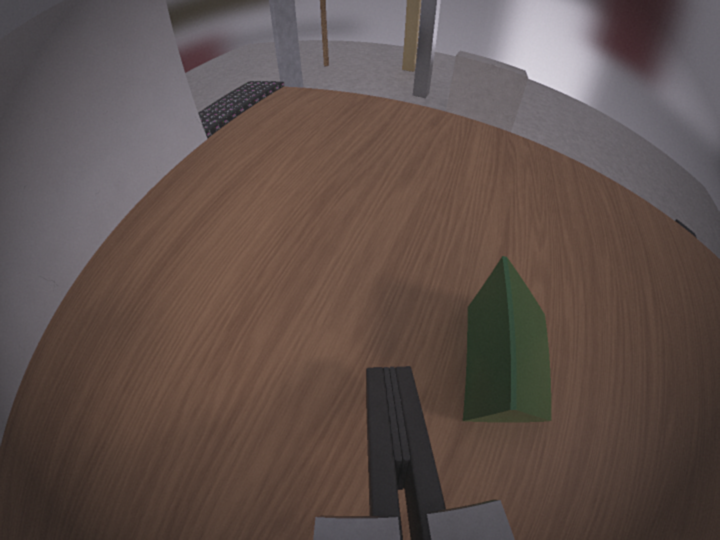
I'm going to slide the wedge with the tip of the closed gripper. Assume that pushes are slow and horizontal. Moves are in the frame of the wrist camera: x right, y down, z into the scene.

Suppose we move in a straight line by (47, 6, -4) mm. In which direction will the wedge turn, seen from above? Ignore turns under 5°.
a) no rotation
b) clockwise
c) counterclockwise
c
